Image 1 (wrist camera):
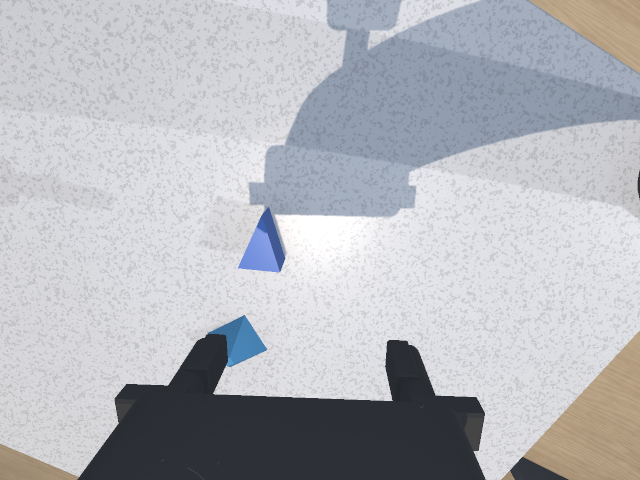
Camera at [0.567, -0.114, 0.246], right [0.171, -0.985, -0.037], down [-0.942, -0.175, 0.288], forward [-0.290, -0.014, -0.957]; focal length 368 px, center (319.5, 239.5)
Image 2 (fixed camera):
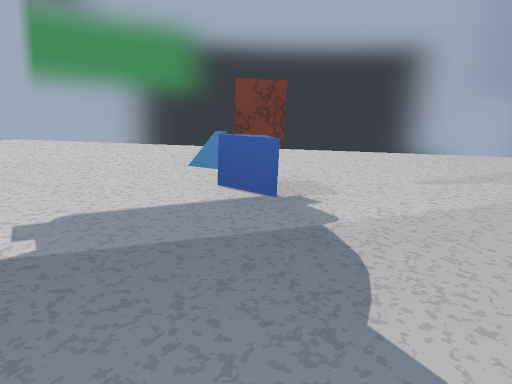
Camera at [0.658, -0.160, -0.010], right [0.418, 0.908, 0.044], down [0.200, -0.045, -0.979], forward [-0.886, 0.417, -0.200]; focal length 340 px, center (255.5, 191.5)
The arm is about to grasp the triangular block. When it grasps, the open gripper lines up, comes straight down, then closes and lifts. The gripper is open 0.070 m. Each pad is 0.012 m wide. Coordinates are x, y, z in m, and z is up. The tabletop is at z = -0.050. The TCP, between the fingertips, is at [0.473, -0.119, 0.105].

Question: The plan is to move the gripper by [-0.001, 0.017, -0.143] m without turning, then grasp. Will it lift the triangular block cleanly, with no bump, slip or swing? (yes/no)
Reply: no
